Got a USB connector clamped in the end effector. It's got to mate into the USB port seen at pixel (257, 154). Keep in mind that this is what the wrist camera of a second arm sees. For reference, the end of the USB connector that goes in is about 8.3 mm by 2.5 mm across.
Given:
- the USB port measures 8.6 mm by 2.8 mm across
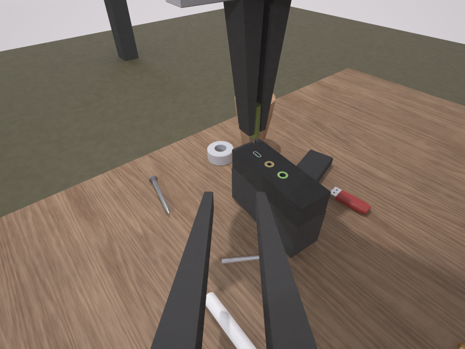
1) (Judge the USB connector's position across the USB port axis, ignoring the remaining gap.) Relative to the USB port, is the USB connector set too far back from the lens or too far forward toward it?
Too far back from the lens, 5.7 mm.
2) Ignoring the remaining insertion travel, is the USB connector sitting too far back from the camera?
Yes.
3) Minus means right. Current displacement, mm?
5.1 mm
